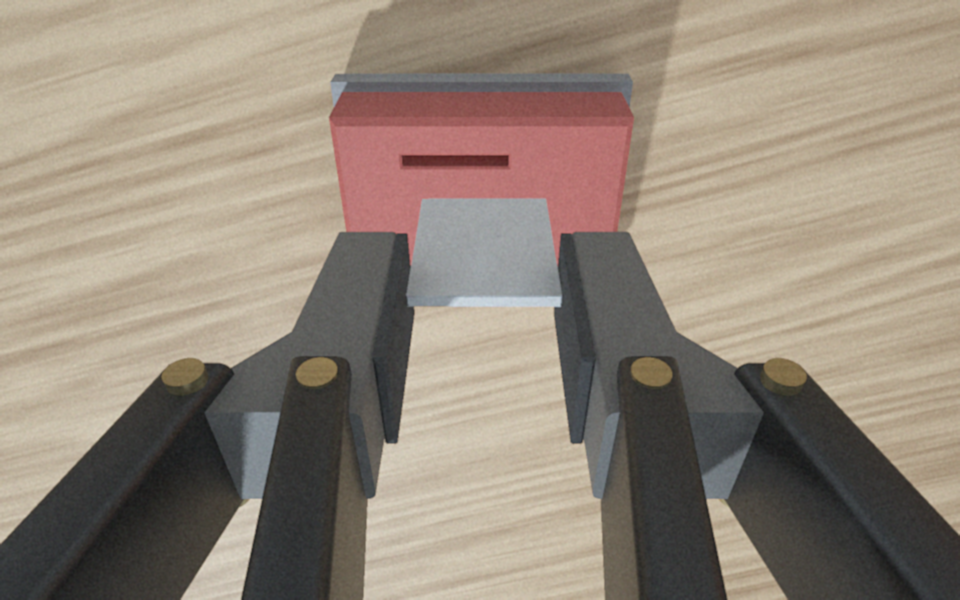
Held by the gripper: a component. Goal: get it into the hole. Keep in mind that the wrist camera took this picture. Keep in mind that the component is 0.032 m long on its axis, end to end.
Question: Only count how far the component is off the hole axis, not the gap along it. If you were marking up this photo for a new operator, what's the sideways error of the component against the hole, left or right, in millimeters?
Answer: Right, 6.4 mm
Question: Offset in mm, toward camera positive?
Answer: 3.6 mm
